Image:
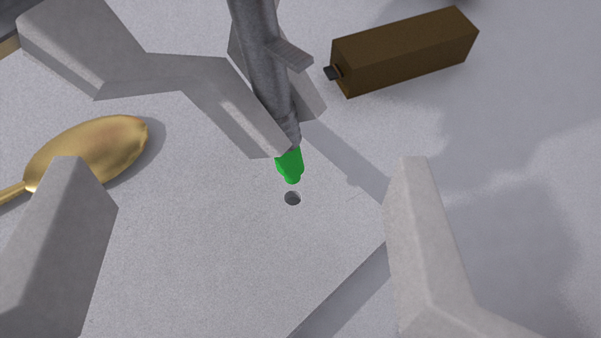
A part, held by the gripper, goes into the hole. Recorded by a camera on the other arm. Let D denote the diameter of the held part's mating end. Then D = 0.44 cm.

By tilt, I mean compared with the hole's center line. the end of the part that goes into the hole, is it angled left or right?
right
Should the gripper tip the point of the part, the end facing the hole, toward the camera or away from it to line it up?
Away from it
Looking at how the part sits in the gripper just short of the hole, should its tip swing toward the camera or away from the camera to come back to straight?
Its tip should swing 5° away from the camera.
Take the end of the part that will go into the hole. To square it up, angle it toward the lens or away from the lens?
Away from the lens
